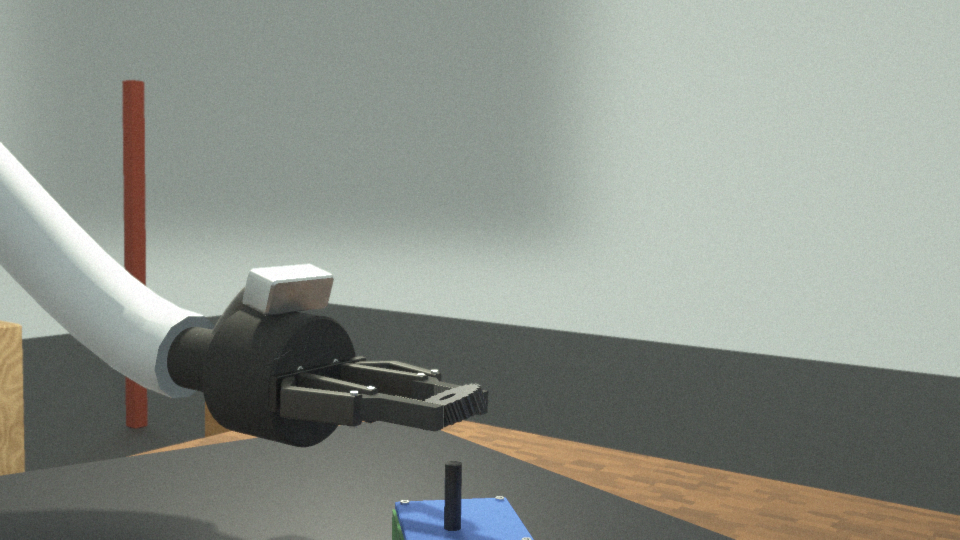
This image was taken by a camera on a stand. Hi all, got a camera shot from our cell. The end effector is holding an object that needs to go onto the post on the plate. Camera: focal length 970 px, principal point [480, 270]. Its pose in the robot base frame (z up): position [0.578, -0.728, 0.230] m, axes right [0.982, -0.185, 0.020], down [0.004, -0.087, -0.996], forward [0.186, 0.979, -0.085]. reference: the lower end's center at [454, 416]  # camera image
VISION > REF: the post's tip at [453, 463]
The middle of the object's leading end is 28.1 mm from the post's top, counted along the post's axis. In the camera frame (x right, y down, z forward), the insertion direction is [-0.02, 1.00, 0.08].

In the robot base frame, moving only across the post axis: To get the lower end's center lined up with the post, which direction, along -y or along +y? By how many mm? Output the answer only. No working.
0 mm
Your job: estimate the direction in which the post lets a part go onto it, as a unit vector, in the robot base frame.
[0.00, 0.00, -1.00]
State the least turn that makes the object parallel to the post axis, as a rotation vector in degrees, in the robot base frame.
[4, 20, 0]
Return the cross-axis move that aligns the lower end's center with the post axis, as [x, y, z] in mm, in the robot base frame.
[0.0, 0.0, 0.0]
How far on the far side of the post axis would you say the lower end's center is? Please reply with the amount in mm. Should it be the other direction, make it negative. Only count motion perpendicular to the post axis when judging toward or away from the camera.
0
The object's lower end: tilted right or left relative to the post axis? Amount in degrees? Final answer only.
Right, 20.7°
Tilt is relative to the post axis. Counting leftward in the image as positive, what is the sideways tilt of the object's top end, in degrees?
20.7°
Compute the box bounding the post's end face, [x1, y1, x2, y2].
[445, 460, 462, 465]
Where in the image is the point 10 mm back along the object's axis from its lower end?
[448, 400]
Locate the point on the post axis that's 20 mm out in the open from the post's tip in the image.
[454, 429]
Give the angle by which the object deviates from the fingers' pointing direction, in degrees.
71.0°
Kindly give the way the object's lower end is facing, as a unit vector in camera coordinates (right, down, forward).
[0.33, 0.94, 0.08]
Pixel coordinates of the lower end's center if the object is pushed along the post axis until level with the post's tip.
[453, 463]
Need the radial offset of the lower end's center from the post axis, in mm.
0 mm
